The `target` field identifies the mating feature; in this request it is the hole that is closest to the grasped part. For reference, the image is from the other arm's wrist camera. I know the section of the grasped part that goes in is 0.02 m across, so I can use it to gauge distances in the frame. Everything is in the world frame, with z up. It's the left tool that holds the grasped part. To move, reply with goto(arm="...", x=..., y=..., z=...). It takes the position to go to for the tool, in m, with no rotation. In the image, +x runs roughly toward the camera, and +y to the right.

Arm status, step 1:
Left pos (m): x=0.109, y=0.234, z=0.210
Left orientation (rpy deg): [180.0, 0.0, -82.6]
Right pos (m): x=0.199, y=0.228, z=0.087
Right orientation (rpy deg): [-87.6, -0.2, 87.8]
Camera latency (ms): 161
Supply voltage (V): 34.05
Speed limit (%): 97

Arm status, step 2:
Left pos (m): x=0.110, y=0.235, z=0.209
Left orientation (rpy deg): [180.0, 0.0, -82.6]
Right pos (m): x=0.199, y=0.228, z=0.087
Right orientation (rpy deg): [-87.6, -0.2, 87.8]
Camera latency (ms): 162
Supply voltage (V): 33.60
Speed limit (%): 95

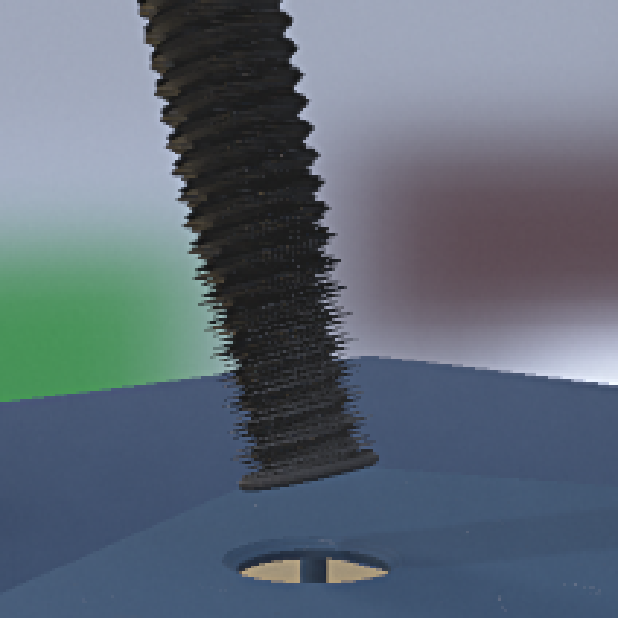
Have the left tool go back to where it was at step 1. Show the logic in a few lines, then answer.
Now at x=0.110, y=0.235, z=0.209
Move by x=-0.001, y=-0.001, z=0.001
x: 0.110 - 0.001 = 0.109
y: 0.235 - 0.001 = 0.234
z: 0.209 + 0.001 = 0.210
Final answer: goto(arm="left", x=0.109, y=0.234, z=0.210)
